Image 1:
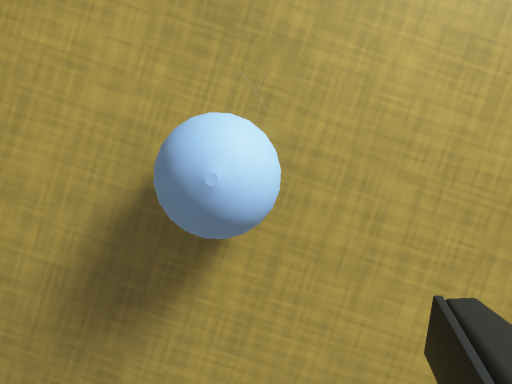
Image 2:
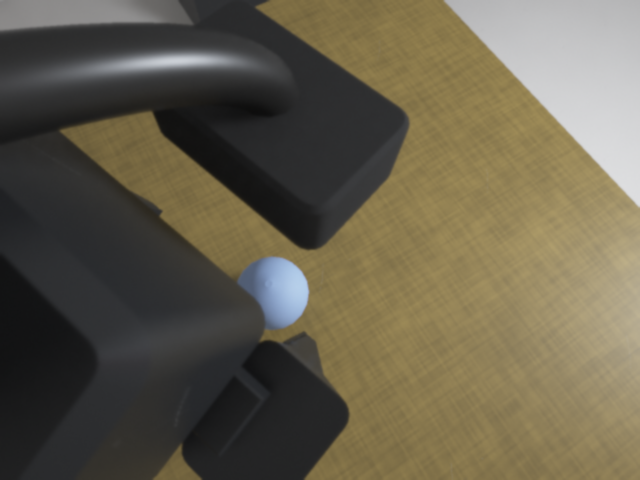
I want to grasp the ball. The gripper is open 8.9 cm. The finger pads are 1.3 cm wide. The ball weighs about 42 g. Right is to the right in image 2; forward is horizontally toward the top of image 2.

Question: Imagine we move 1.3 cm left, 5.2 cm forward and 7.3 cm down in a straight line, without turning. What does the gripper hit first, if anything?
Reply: Nothing
